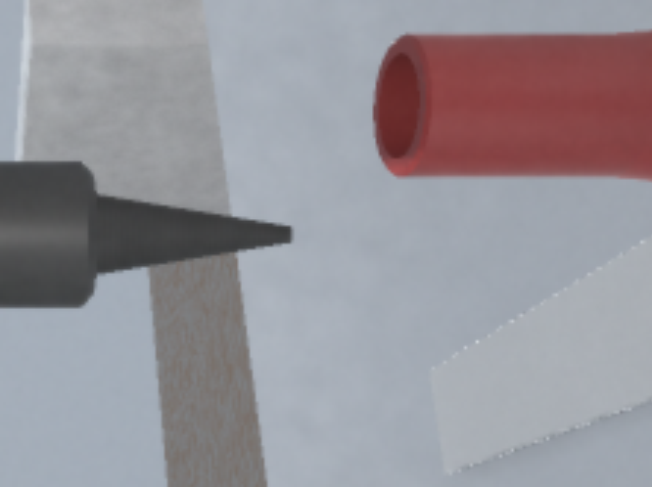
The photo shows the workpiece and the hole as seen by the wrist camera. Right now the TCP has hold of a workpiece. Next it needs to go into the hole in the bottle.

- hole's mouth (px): x=398, y=106
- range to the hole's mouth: 11.6 cm
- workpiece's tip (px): x=290, y=234
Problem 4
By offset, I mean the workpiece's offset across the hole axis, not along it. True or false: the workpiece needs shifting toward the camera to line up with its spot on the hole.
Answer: False
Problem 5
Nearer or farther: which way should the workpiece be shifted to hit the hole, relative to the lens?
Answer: Farther
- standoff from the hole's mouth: 10.5 mm
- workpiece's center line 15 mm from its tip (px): x=134, y=234
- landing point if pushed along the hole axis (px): x=399, y=234
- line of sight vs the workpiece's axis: 74°
